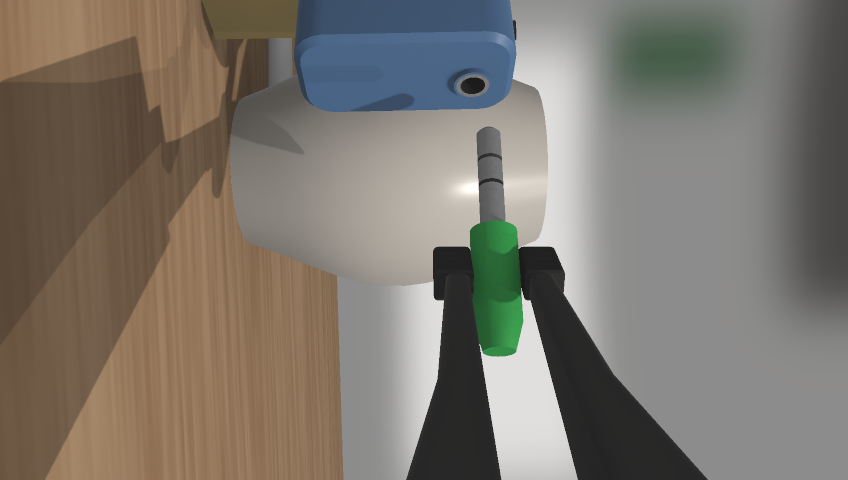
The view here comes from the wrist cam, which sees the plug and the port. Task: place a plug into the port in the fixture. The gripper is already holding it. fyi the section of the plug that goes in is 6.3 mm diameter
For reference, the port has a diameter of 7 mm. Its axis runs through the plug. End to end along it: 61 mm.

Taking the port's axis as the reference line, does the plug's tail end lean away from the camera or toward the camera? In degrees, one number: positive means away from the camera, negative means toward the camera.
2.3
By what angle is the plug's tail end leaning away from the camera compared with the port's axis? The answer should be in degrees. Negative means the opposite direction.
2.3
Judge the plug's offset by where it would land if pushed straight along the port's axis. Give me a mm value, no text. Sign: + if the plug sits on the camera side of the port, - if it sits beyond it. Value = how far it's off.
2.1
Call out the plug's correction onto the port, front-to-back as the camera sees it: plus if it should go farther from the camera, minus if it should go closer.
+2.1 mm
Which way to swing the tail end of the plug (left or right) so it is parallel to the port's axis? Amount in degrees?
Right, 1.9°
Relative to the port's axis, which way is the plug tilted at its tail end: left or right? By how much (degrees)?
Left, 1.9°
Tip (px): (488, 131)
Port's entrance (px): (472, 85)
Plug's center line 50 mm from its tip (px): (497, 307)
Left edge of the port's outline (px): (460, 87)
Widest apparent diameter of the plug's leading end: 17 px
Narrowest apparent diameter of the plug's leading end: 10 px
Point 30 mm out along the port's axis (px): (479, 173)
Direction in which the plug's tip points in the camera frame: [0.00, -0.89, 0.45]
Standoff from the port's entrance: 18.3 mm
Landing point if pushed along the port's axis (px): (483, 79)
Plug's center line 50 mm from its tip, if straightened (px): (504, 304)
